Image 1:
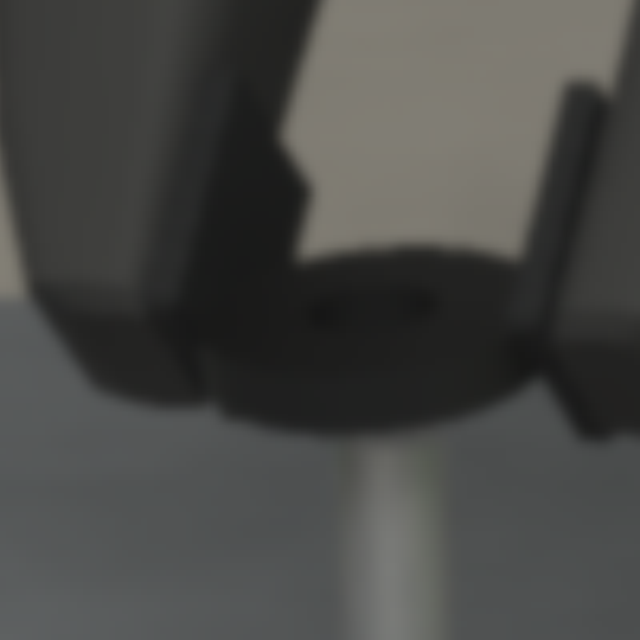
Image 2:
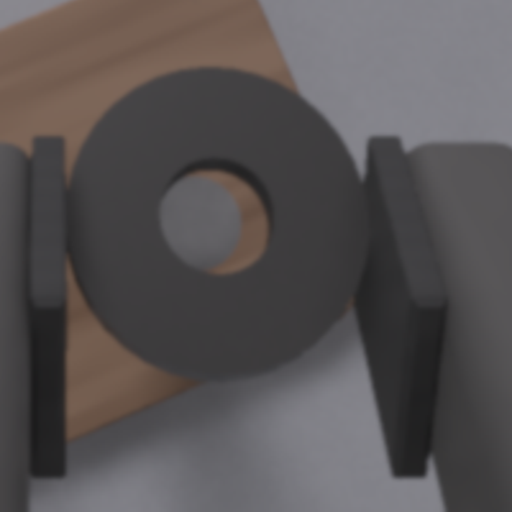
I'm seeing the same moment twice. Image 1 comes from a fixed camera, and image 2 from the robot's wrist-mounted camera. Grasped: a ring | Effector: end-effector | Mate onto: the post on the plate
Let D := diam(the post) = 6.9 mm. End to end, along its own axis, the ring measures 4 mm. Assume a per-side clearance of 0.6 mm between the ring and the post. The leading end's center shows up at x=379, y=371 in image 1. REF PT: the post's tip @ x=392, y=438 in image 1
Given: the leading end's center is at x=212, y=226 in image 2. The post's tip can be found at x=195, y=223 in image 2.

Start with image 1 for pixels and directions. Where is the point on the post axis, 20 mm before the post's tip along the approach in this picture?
x=386, y=116
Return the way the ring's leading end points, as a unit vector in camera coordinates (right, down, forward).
[0.11, 0.89, 0.43]
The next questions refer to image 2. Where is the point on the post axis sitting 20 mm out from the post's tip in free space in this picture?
x=220, y=226
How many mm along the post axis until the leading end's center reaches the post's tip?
4.1 mm
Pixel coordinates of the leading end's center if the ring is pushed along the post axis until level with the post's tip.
x=207, y=225
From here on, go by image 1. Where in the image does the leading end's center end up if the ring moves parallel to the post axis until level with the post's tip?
x=380, y=437
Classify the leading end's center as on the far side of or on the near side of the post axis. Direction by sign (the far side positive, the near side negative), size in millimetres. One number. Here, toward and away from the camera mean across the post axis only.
+0.5
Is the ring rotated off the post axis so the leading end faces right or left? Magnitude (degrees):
5° right
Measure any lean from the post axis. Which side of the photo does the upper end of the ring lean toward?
The left.
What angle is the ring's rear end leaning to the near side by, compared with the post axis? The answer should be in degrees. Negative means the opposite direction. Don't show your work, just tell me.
+11
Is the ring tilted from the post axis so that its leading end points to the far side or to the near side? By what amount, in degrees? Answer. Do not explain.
11° to the far side
